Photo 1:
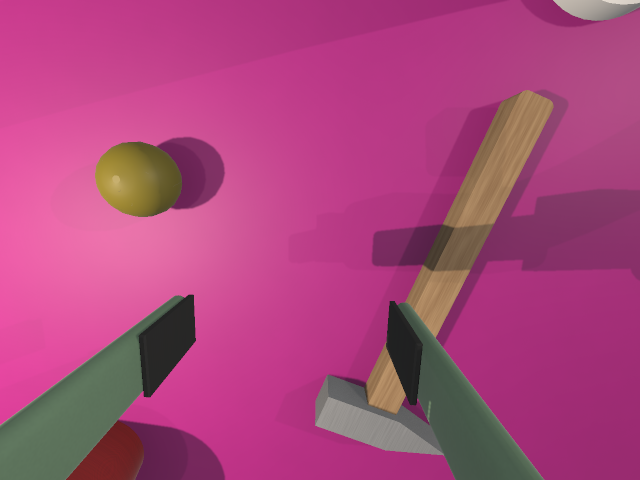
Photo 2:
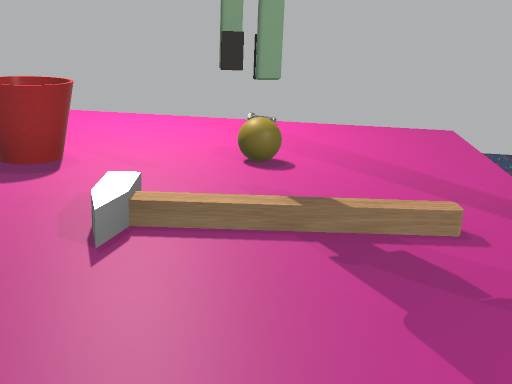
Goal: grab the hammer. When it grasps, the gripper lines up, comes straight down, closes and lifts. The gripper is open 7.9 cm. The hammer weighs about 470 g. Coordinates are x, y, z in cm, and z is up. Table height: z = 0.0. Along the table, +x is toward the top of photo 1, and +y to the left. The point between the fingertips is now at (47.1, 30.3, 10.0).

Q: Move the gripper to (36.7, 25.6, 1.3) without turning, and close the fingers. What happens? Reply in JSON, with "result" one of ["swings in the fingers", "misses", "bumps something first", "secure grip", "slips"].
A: {"result": "secure grip"}

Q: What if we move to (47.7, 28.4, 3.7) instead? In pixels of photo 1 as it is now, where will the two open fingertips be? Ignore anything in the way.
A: (267, 264) and (394, 268)

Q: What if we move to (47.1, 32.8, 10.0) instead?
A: (133, 317) and (325, 323)
